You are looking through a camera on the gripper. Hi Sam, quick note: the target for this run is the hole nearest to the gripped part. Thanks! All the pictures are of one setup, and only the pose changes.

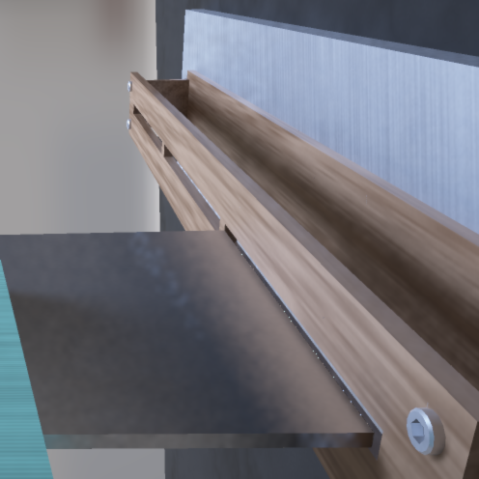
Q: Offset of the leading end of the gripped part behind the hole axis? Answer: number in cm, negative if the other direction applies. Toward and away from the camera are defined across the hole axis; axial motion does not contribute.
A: 0.0
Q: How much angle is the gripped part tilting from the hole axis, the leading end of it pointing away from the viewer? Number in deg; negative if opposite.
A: 0
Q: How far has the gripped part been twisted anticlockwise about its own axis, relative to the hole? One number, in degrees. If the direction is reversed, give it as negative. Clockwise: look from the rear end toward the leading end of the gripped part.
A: 0
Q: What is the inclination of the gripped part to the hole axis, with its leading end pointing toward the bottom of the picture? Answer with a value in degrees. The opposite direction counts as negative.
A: 0
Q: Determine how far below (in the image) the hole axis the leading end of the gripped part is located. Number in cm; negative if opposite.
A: 0.0
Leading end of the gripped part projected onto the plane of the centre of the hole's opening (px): (278, 307)

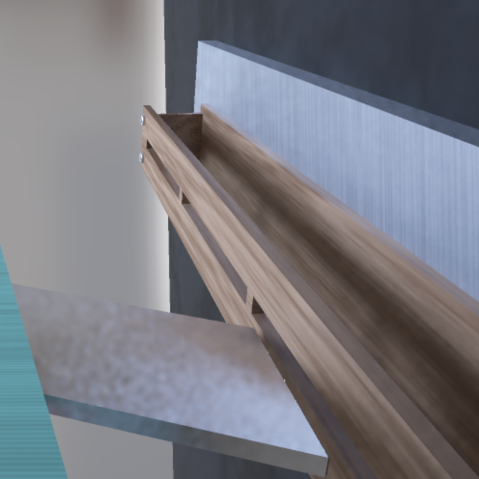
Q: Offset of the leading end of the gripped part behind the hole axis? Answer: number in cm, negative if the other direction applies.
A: -0.7
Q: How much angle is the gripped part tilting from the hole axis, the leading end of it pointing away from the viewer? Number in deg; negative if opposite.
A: -8
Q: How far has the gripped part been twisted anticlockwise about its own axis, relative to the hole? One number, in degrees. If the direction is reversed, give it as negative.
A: 17
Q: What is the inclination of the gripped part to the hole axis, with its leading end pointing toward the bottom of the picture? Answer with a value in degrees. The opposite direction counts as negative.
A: 13
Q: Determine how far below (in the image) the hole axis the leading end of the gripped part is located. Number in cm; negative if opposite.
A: -0.4
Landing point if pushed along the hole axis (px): (332, 378)

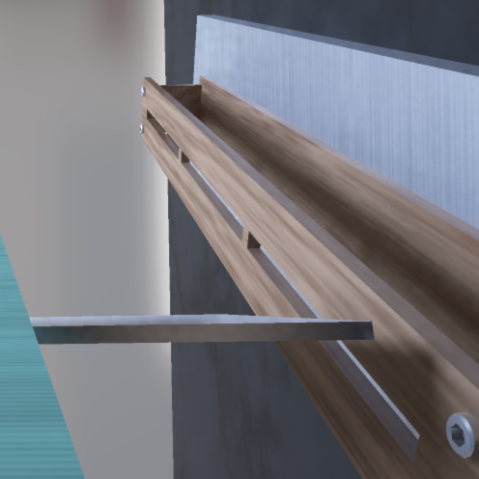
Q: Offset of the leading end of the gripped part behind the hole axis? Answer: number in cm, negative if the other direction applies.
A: -0.2
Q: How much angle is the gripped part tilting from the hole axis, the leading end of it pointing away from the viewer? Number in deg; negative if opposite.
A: 0
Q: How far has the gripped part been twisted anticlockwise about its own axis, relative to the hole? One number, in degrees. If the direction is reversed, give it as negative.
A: 28
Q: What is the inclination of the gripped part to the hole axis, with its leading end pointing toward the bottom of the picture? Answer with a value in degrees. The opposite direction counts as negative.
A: 0
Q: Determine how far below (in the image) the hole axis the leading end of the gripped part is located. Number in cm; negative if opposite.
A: 0.1
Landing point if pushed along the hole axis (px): (314, 322)

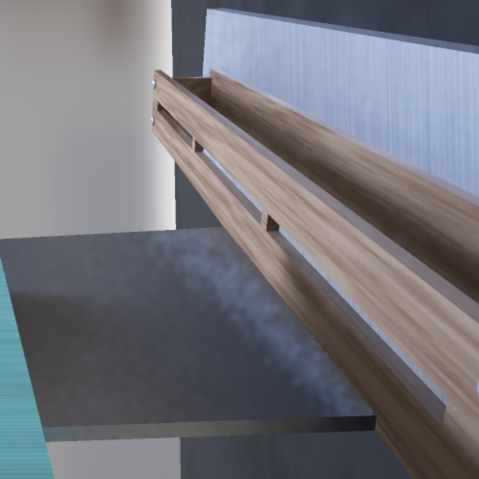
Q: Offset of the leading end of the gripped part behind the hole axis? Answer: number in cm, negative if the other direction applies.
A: -0.7
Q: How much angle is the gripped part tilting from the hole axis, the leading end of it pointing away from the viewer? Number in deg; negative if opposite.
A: -1
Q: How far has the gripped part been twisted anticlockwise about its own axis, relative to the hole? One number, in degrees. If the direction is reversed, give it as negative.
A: 1
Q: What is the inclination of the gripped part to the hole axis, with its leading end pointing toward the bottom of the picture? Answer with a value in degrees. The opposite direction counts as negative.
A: -2
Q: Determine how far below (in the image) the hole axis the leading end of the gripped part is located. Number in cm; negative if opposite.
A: 0.1
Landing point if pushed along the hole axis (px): (349, 298)

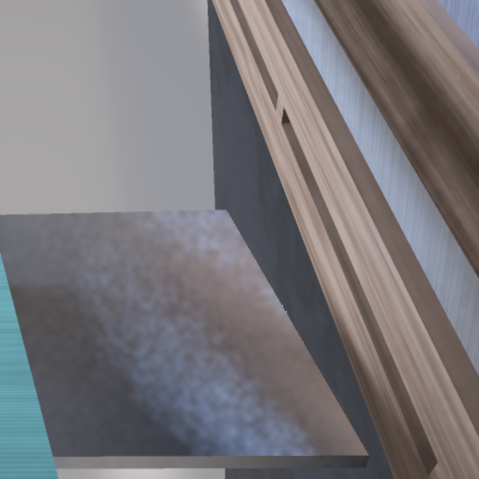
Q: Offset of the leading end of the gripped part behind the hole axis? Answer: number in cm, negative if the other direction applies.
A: 0.6
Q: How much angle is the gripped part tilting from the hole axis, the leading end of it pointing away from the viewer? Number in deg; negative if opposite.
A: 7
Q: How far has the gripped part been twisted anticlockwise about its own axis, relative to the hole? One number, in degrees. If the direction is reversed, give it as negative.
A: 20
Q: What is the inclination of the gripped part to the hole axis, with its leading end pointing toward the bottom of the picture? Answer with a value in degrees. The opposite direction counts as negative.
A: 5
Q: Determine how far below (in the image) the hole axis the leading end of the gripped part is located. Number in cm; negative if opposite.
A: 0.7
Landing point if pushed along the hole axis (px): (335, 298)

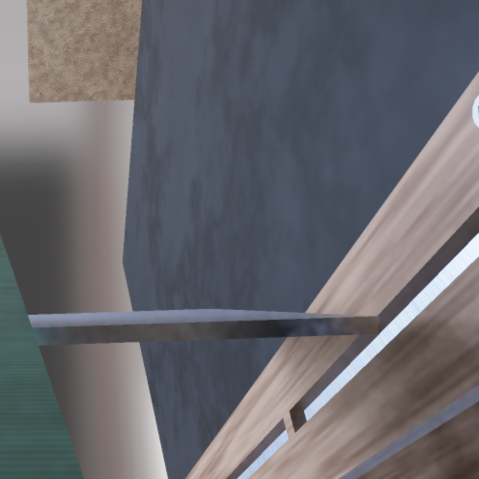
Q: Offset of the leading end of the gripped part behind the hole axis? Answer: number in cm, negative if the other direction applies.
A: 1.4
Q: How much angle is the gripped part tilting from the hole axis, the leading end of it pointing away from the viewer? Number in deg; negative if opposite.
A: 2
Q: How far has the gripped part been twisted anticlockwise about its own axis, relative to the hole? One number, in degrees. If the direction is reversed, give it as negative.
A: -28
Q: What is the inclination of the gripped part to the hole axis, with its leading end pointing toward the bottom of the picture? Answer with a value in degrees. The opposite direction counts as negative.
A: -1
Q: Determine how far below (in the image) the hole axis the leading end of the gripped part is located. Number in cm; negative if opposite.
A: -0.5
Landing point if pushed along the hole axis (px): (319, 316)

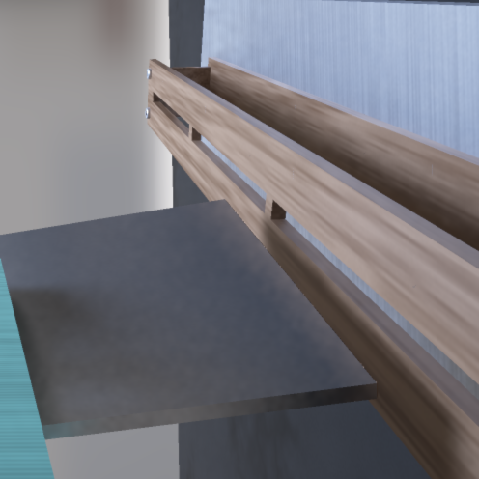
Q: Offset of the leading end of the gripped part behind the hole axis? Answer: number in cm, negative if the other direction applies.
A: 0.8
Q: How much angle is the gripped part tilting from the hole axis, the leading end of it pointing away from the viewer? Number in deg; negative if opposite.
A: -4
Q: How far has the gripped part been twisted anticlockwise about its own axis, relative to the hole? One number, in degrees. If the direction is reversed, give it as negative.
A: -1
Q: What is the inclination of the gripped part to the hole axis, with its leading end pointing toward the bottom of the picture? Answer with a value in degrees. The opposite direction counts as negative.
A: -8
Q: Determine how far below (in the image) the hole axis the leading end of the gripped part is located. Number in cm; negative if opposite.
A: -0.2
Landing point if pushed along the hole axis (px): (326, 268)

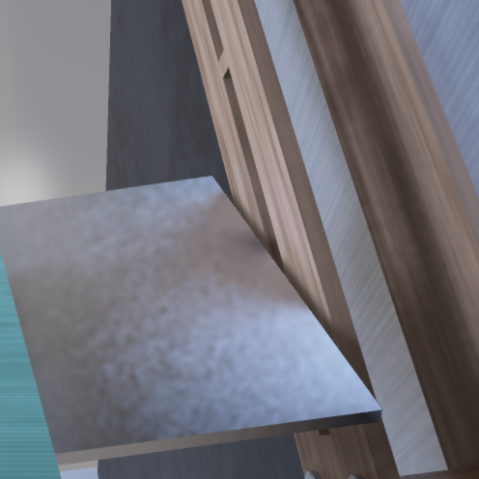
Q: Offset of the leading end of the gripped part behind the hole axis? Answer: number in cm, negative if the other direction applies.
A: -0.5
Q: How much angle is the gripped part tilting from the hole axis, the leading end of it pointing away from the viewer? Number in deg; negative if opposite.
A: -1
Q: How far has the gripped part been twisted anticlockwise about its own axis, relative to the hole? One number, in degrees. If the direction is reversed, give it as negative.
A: 40
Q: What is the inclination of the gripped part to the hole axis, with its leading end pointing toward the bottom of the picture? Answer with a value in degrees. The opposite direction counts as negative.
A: -1
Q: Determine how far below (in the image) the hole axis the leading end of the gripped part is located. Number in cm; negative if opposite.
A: 0.6
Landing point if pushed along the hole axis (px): (287, 265)
